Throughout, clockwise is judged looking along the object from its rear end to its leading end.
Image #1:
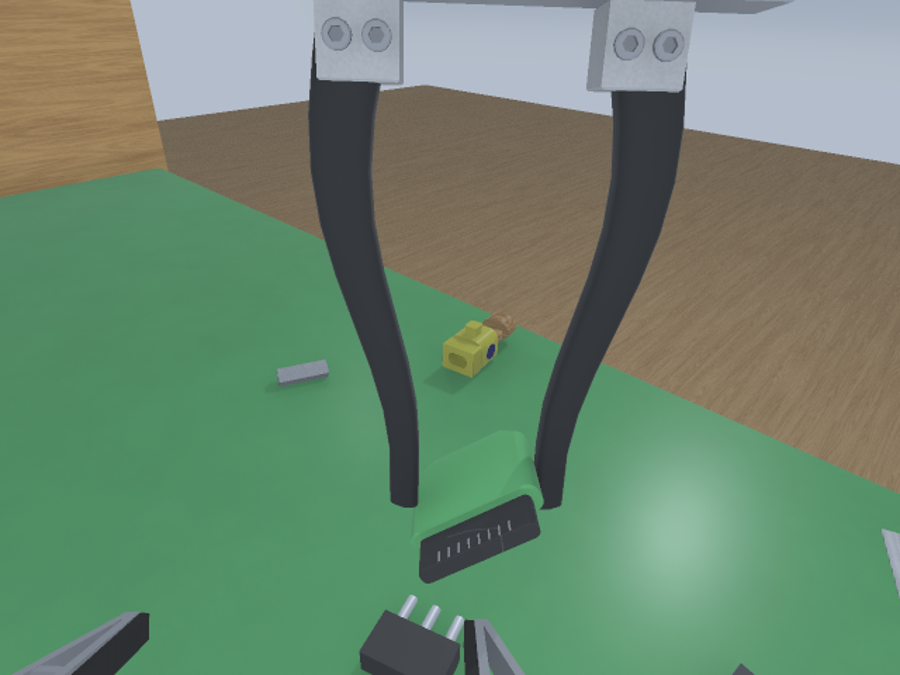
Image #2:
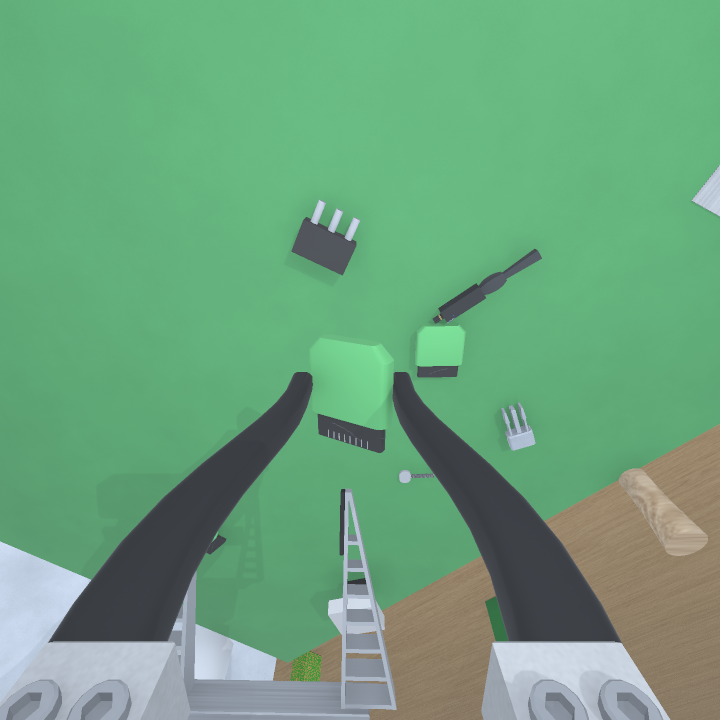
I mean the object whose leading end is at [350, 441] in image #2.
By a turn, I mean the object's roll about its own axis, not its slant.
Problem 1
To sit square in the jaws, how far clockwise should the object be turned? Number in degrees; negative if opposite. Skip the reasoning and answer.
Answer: -30
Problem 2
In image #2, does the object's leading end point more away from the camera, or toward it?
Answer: away
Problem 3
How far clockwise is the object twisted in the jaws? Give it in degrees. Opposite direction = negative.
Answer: 30
